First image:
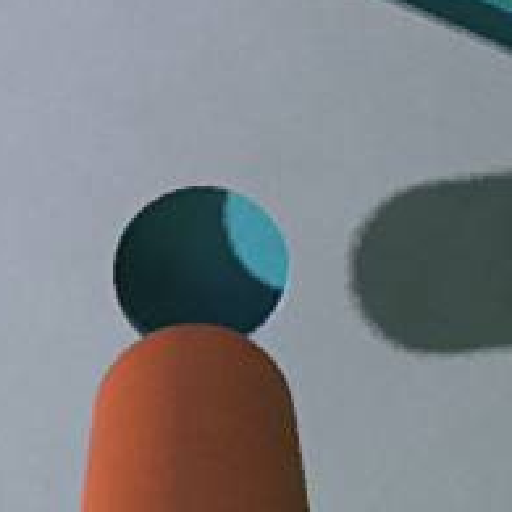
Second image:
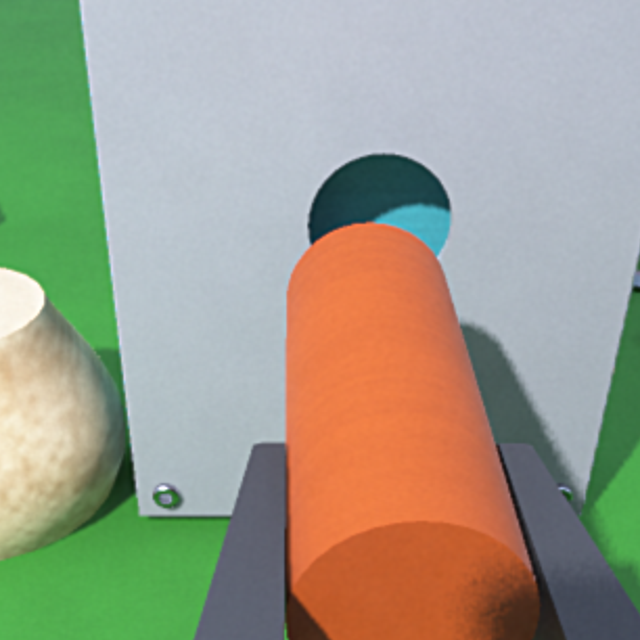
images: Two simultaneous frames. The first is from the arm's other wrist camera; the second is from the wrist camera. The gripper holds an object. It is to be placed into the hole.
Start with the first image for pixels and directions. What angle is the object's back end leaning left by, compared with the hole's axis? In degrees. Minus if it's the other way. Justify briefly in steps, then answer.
Tip at (193, 422)
10 mm back along its center line: (194, 485)
If it were straight, that would be at (194, 485)
The difference has a component of 0.2 px left
At about 10.23 px/mm, that's 0.2 / 10.23 = 0.0 mm
Its back end leans asin(0.0 / 10) = 0° that way
=> 0
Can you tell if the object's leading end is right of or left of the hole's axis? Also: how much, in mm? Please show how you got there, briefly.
Tip at (193, 422), hole at (201, 272)
Gap along the axis ≈ 25.4 mm
Pushed straight in, it lands at (191, 298)
Its miss has a component of 10.2 px left
Scale that way ≈ 7.95 px/mm
Offset = 10.2 / 7.95 = 1.3 mm
=> left, 1.3 mm
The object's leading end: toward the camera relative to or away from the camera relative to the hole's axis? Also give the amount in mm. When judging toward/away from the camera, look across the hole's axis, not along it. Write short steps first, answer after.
The first image: tip at (193, 422), hole at (201, 272)
The second image: tip at (366, 300), hole at (380, 226)
Let g be the gap along the axis, d the offset away from the first image's camera, and s the offset to the right in the first image
s ≈ -1.3 mm
In the first image it looks 14.6 mm out along the axis: 0.46 g + 0.89 d + 0.01 s = 14.6
In the second image it looks -3.5 mm across the axis (right is positive): -0.98 d + 0.22 s = -3.5
Solving: g = 25.4 mm, d = 3.3 mm
=> away, 3.3 mm
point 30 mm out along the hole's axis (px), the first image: (205, 419)
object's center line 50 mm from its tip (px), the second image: (399, 534)
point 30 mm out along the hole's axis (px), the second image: (396, 314)
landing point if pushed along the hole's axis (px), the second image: (357, 227)
